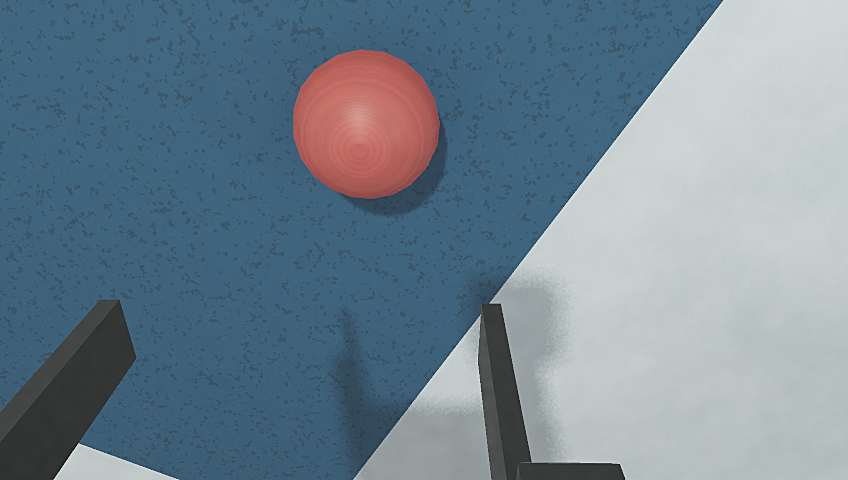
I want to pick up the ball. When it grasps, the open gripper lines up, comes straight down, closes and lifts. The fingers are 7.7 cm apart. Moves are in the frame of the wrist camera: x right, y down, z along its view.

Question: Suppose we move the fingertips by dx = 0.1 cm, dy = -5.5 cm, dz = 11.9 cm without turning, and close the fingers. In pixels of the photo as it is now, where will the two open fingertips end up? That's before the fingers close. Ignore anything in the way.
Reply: (275, 155) and (455, 157)

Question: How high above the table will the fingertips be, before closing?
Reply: 6.0 cm

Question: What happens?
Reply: It slips out of the fingers as they lift.
